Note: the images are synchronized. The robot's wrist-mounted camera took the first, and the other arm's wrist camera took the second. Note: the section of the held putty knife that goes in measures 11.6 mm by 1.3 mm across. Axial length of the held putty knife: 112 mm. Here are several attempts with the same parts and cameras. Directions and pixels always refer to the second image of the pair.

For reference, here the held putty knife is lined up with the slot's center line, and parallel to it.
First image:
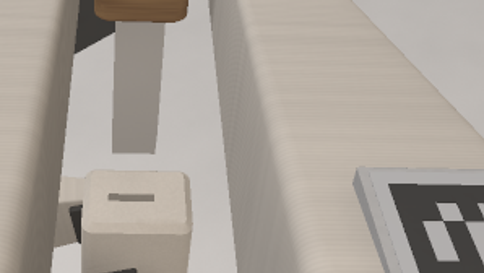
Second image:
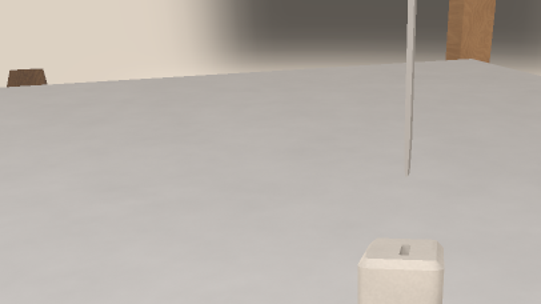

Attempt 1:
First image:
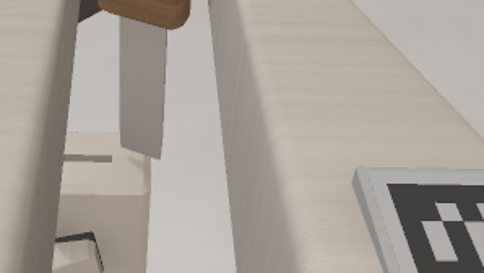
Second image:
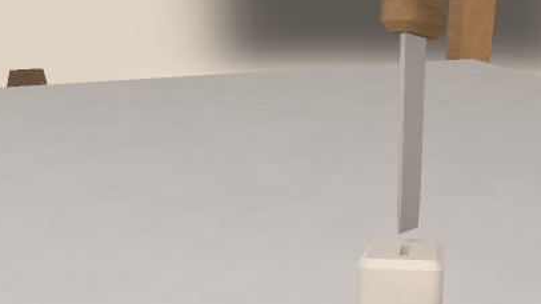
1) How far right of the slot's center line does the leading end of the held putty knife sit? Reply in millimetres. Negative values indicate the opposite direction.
0.6
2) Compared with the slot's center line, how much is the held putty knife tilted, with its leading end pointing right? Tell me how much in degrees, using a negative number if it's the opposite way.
0
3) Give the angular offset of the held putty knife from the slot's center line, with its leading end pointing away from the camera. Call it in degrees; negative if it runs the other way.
1
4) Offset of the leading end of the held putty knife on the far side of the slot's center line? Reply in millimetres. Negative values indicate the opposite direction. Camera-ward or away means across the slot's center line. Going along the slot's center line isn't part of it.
13.8
